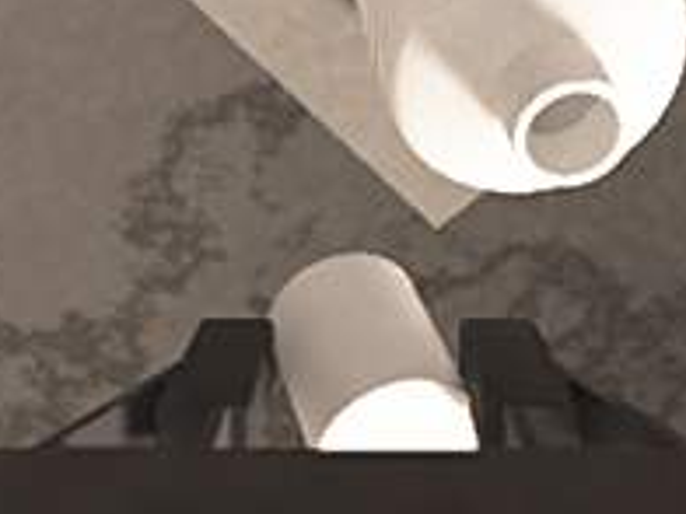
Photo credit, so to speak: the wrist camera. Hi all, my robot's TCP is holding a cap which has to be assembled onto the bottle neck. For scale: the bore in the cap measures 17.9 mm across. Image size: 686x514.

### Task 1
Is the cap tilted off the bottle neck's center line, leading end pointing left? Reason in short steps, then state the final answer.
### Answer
Leading end at (341,314)
20 mm back along its center line: (385,414)
If it were straight, that would be at (360,416)
The difference has a component of 23.9 px right
At about 8.12 px/mm, that's 23.9 / 8.12 = 2.9 mm
Its back end leans asin(2.9 / 20) = 8° that way, so its leading end points left
Answer: Yes
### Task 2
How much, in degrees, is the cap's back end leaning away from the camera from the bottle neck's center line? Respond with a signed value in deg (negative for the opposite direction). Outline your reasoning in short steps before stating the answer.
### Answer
Leading end at (341,314)
20 mm back along its center line: (385,414)
If it were straight, that would be at (360,416)
The difference has a component of 6.5 px away from the camera
At about 5.97 px/mm, that's 6.5 / 5.97 = 1.1 mm
Its back end leans asin(1.1 / 20) = 3° that way, so its leading end points towards the camera
Answer: 3
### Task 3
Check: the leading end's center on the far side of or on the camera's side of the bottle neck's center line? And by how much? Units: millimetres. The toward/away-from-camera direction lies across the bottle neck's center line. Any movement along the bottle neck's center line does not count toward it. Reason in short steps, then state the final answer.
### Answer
Leading end at (341,314), bottle neck at (573,135)
Gap along the axis ≈ 9.2 mm
Pushed straight on, it lands at (333,273)
Its miss has a component of 56.8 px away from the camera
Scale that way ≈ 5.92 px/mm
Offset = 56.8 / 5.92 = 9.6 mm
Answer: 9.6 mm to the far side
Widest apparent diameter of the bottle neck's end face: 125 px
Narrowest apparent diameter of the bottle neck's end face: 100 px
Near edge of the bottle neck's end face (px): (560,84)
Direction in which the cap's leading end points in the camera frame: [-0.29, -0.58, 0.76]
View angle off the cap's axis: 42°
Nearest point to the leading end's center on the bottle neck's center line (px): (591,172)
